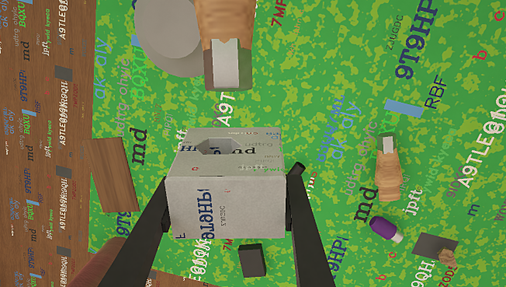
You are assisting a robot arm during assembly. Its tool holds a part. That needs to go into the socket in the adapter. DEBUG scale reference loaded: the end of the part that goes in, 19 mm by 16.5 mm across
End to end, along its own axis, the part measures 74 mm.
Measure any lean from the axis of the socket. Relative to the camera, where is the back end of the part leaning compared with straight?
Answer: Away from the camera

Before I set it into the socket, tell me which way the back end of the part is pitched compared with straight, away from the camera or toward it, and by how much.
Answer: Away from the camera by 21°

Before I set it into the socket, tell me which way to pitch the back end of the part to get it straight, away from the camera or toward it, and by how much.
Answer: Toward the camera by 21°

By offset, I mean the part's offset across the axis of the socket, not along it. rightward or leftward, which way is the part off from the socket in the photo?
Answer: rightward

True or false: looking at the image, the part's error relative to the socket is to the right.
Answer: True

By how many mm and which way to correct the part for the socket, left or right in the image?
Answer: 6 mm left
